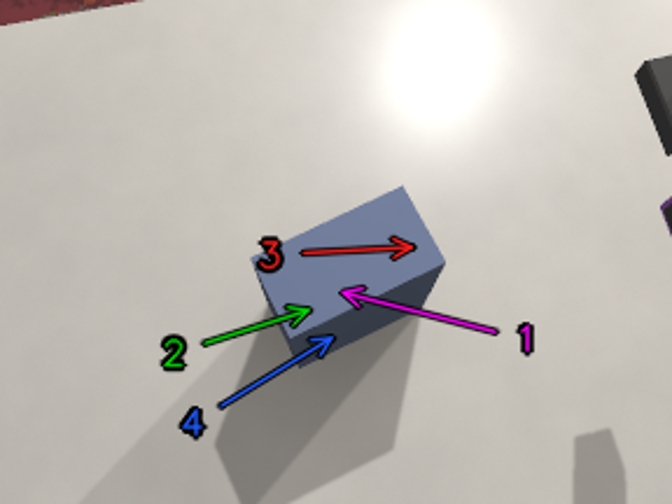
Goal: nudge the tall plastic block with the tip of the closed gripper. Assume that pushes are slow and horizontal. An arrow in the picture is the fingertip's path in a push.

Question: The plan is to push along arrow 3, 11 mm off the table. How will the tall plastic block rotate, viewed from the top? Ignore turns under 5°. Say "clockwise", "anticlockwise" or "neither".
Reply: clockwise

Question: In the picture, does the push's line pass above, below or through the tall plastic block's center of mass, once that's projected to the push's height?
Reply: Above it

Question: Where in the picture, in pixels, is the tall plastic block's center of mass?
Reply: [346, 285]

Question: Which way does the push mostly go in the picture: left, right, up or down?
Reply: right
